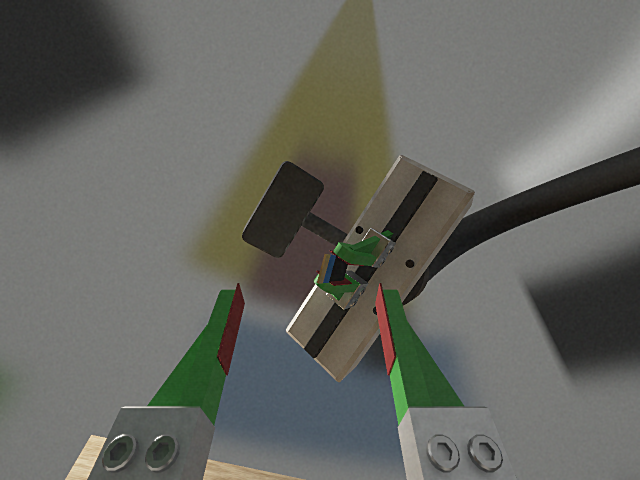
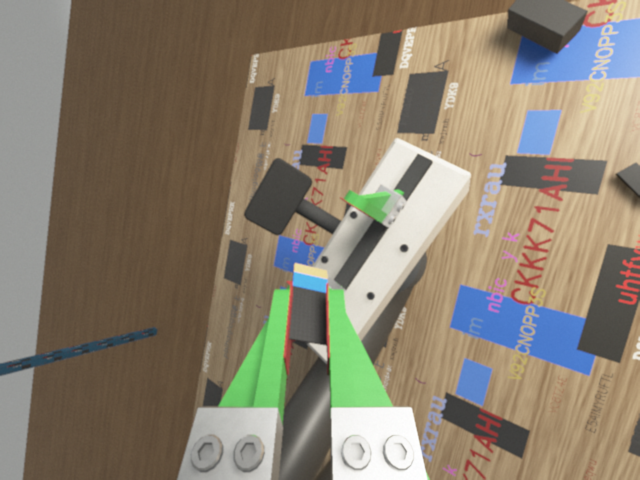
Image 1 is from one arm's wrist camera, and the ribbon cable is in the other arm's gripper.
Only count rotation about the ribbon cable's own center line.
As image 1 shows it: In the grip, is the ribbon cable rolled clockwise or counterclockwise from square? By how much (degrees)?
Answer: Counterclockwise, 19°
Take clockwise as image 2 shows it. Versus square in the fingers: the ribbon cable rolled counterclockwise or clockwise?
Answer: Clockwise
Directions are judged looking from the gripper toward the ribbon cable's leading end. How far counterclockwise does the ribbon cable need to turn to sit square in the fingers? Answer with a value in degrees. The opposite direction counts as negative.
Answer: 19
